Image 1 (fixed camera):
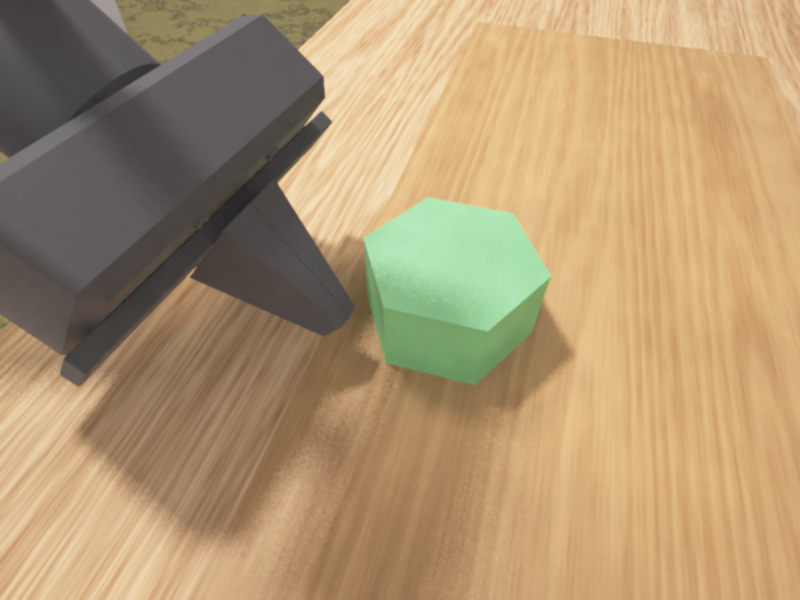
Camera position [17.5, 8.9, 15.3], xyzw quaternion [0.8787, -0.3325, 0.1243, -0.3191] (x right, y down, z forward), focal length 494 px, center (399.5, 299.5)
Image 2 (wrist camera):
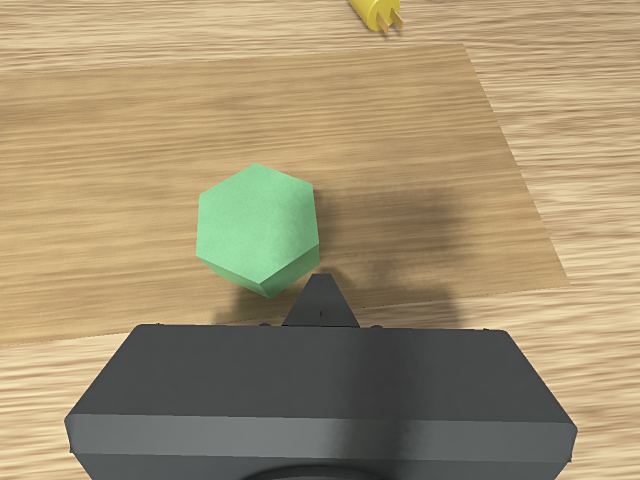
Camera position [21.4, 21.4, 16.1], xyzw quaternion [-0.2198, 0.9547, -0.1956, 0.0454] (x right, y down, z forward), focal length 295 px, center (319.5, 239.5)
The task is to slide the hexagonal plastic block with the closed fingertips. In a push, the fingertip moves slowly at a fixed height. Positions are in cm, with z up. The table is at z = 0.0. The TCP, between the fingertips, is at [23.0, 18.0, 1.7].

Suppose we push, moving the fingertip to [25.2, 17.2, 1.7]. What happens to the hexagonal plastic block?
It slides along with almost no turn.
